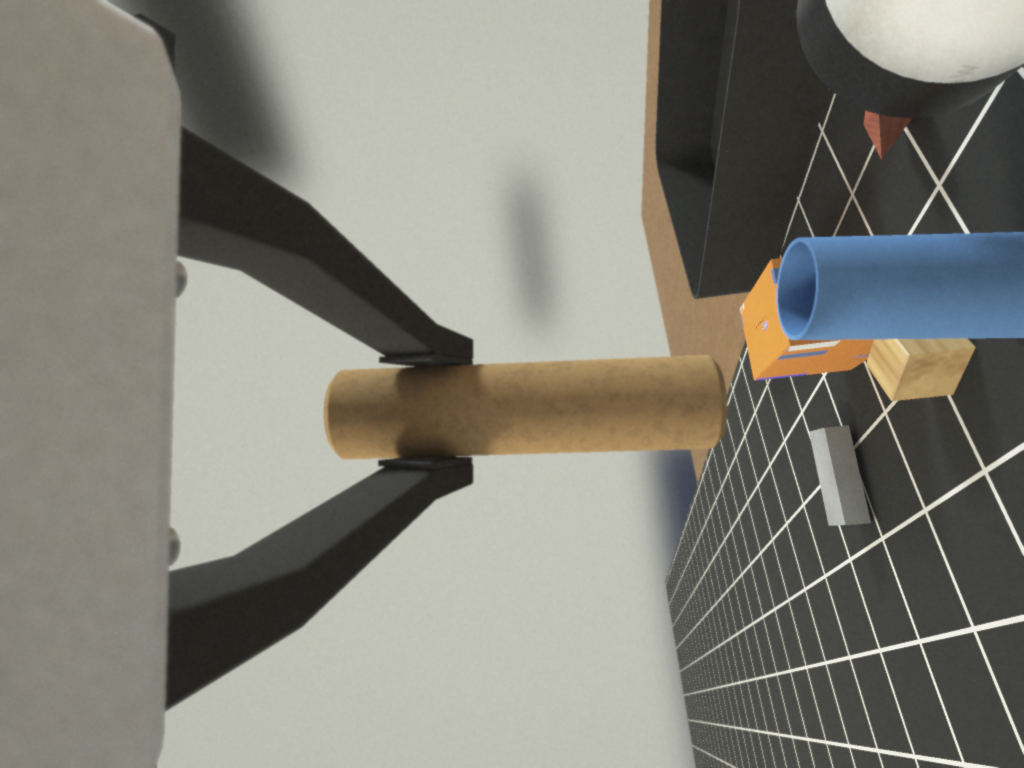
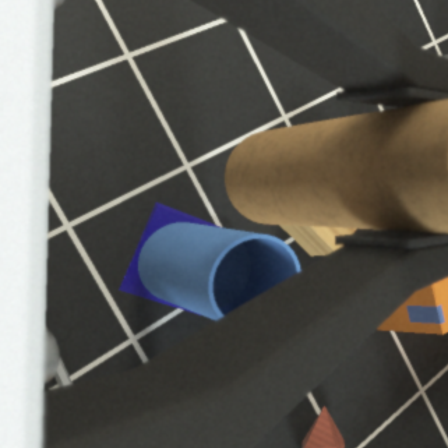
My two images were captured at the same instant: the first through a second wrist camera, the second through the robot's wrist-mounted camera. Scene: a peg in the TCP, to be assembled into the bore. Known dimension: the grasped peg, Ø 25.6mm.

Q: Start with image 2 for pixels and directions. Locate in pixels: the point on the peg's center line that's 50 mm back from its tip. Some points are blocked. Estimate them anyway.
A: (358, 171)
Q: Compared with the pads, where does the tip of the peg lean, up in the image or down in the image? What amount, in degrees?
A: Down, 1.9 degrees
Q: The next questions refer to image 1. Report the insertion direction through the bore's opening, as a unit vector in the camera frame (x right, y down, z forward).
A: [1.00, 0.00, -0.08]
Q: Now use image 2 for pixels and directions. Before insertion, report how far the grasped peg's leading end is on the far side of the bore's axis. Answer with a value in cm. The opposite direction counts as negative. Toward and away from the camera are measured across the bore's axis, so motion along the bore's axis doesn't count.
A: -1.3
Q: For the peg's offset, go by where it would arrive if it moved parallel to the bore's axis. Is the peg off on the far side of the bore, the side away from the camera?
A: No
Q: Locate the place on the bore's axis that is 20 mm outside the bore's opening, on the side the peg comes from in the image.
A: (285, 289)
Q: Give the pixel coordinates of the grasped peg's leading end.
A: (268, 177)
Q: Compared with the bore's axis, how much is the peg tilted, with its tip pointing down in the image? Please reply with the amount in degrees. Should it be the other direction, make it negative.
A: 1.8
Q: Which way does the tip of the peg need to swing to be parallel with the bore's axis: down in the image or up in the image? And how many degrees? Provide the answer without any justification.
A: Up, 1.8 degrees
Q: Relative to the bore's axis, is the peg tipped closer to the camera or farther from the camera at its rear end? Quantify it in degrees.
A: Closer, 0.9 degrees
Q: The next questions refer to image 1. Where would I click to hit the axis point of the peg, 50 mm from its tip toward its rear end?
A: (532, 407)
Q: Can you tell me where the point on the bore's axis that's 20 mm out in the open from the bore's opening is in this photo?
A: (723, 290)
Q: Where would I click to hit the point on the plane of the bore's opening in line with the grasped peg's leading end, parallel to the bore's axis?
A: (809, 401)
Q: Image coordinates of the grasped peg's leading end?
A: (715, 401)
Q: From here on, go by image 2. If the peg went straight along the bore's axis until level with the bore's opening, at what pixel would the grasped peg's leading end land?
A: (233, 176)
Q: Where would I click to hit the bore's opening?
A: (256, 282)
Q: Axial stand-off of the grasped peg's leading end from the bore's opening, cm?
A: 2.5 cm
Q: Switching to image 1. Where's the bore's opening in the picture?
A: (795, 289)
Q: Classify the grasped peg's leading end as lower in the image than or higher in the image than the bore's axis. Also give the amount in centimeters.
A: Lower, 3.1 cm
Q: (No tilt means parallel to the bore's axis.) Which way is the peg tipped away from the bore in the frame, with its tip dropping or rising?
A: rising
